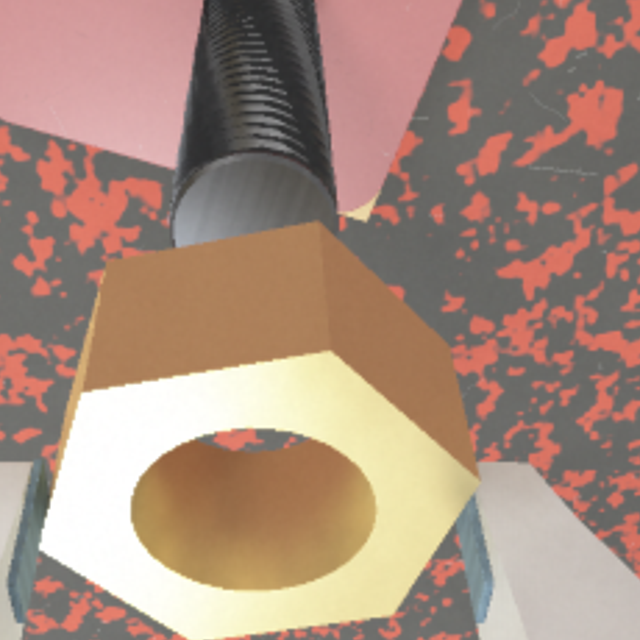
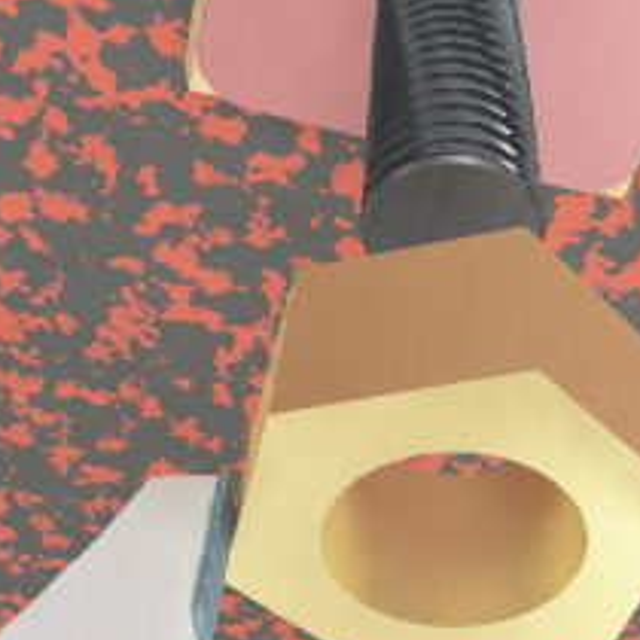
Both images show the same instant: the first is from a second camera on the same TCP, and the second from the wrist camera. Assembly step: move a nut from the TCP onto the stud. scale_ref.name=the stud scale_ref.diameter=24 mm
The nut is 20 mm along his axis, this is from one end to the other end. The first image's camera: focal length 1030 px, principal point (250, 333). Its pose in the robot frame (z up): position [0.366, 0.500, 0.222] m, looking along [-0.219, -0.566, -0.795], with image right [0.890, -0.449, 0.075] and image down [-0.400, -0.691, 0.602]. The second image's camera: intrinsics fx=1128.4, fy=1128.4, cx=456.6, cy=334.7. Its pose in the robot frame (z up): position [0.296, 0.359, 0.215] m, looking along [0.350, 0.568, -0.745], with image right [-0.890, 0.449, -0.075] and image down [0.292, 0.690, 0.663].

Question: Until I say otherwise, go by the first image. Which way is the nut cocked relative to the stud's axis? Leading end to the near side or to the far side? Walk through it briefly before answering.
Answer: If it were straight, the nut would be seen about 38° from end-on
It's seen about 42° from end-on
Its rear end leans 42 - 38 = 4° to the far side, so its leading end points to the near side
Answer: Near side

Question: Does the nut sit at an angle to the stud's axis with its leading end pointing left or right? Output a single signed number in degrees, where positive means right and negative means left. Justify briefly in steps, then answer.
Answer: Leading end at (252, 377)
20 mm back along its center line: (252, 512)
If it were straight, that would be at (250, 503)
The difference has a component of 3.1 px right
At about 10.21 px/mm, that's 3.1 / 10.21 = 0.3 mm
Its rear end leans asin(0.3 / 20) = 1° that way, so its leading end points left
Answer: -1

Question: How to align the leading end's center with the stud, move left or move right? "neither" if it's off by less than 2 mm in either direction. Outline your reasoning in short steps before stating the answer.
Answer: Leading end at (252, 377), stud at (254, 232)
Gap along the axis ≈ 29.1 mm
Pushed straight on, it lands at (255, 245)
Its miss has a component of 1.6 px right
Scale that way ≈ 7.37 px/mm
Offset = 1.6 / 7.37 = 0.2 mm
Answer: neither

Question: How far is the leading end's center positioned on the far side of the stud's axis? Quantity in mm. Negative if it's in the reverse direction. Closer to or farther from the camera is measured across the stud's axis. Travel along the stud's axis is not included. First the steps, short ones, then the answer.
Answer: The first image: leading end at (252, 377), stud at (254, 232)
The second image: leading end at (454, 393), stud at (453, 235)
Let g be the gap along the axis, d the offset away from the first image's camera, and s the offset to the right in the first image
s ≈ 0.2 mm
In the first image it looks 16.3 mm out along the axis: 0.5 g + 0.87 d = 16.3
In the second image it looks 16.5 mm out along the axis: 0.62 g - 0.79 d - 0.02 s = 16.5
Solving: g = 29.1 mm, d = 2.0 mm
Answer: 2.0
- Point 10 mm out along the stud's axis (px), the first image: (253, 272)
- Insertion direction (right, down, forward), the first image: [0.01, -0.58, 0.81]
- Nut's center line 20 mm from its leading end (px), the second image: (454, 542)
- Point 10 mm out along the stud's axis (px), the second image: (454, 288)
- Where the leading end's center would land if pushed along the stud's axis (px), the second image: (451, 222)

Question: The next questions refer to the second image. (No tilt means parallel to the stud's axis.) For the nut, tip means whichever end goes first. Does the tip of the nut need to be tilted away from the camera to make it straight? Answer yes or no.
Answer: no

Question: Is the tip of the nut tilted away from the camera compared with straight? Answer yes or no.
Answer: yes
